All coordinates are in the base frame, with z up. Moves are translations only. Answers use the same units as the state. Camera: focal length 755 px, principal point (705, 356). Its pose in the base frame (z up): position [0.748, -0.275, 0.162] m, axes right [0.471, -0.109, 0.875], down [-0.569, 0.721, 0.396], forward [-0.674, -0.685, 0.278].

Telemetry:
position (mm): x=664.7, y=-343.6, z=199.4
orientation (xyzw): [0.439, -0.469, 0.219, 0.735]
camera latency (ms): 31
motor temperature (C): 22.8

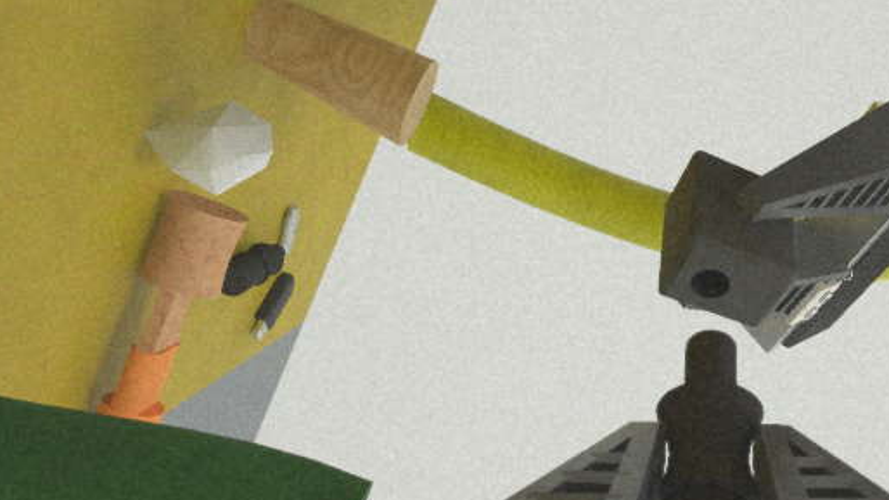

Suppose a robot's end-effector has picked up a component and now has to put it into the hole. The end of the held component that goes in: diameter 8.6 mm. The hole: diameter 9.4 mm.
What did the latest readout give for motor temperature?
22.8 C
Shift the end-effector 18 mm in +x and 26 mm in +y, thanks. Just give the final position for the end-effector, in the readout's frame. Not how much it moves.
x=682.7, y=-317.6, z=199.4
